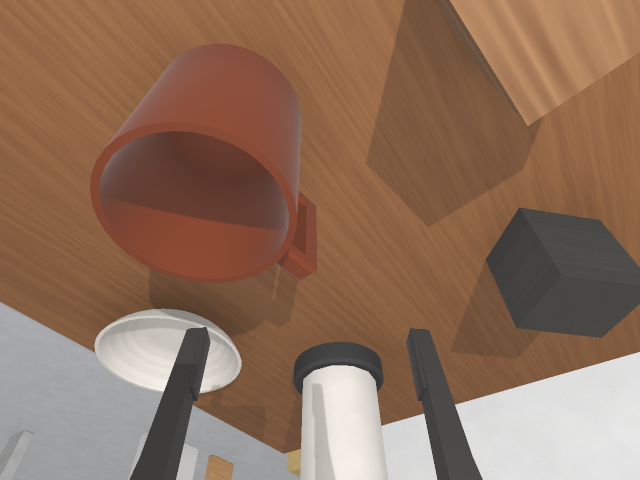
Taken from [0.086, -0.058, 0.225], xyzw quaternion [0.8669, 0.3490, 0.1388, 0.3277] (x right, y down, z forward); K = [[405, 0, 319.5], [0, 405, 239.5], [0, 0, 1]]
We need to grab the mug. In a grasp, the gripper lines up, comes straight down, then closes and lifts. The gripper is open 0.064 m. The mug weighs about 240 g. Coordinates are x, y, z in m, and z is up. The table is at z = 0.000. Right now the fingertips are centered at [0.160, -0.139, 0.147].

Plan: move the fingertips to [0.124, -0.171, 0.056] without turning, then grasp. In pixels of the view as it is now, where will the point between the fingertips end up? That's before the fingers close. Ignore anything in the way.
[210, 174]

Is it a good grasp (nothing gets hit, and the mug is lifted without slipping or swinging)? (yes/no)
no
